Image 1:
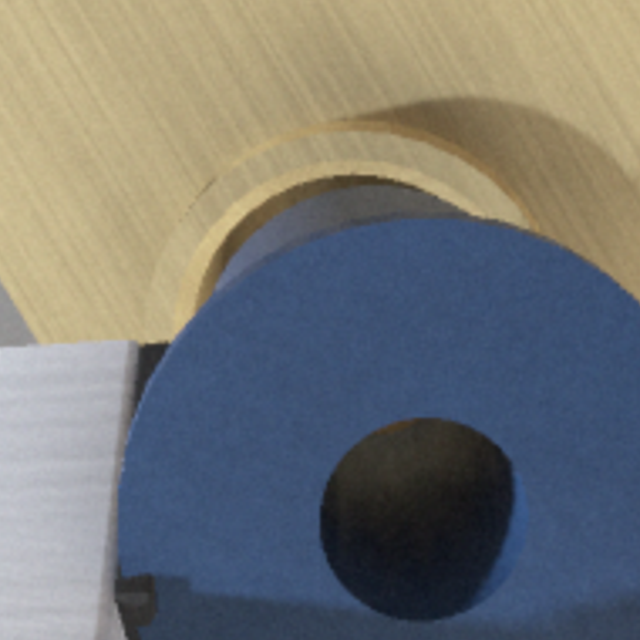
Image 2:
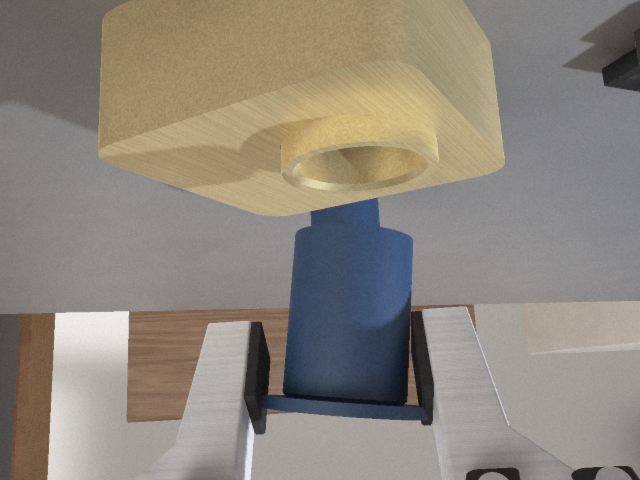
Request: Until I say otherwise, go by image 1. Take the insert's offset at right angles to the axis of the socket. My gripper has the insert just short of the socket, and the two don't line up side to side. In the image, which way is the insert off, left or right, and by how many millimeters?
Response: Right, 2 mm
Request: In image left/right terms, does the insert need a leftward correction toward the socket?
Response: Yes
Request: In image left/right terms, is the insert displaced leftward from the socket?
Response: No
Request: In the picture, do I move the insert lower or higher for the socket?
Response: Move it lower in the picture.
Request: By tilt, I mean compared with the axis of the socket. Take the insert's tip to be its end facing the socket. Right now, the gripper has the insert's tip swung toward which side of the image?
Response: Left
